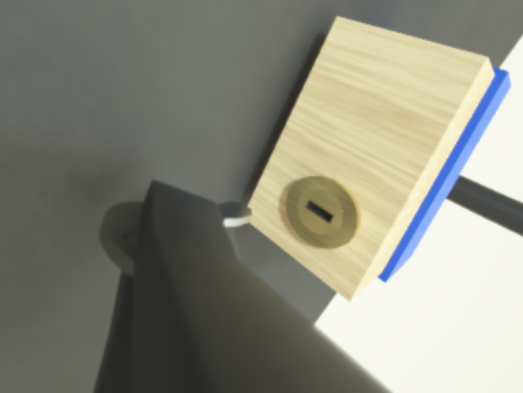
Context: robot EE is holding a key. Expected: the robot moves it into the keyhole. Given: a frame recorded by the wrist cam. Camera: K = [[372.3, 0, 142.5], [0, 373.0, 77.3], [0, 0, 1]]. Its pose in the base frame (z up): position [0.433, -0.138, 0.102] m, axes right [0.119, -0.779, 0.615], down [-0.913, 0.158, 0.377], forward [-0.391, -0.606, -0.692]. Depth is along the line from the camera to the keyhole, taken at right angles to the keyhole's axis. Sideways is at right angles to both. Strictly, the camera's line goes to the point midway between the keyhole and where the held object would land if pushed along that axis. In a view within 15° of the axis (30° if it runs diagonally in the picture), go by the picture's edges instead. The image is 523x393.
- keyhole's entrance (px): [319, 211]
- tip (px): [246, 210]
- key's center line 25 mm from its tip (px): [192, 226]
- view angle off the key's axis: 33°
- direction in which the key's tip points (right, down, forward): [0.72, 0.08, 0.68]
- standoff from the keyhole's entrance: 23 mm
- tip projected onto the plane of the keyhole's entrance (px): [282, 201]

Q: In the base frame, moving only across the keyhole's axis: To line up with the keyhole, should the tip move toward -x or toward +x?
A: +x

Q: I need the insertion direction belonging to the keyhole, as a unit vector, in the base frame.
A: [-0.30, -0.95, 0.00]

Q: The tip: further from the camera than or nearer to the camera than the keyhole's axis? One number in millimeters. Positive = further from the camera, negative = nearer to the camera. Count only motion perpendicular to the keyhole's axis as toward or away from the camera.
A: 10

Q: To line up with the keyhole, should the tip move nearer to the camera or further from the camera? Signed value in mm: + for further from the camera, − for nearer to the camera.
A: -10

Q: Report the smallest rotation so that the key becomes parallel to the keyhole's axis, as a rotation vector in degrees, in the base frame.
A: [0, 0, -3]

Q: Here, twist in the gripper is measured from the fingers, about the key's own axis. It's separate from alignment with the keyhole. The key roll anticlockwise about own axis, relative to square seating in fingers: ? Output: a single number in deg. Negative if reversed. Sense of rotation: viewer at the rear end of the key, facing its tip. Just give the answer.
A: 0

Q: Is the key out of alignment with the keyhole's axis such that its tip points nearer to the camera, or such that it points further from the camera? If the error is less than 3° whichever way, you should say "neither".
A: neither

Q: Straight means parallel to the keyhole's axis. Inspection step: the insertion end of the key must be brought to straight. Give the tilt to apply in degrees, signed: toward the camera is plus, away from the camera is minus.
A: -2°

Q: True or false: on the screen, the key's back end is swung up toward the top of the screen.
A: False

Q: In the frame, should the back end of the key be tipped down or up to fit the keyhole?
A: up

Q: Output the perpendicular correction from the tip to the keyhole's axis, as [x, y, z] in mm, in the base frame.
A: [4.2, -1.3, 11.1]

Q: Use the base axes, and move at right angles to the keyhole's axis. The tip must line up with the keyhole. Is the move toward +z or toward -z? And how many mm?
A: +z, 11 mm
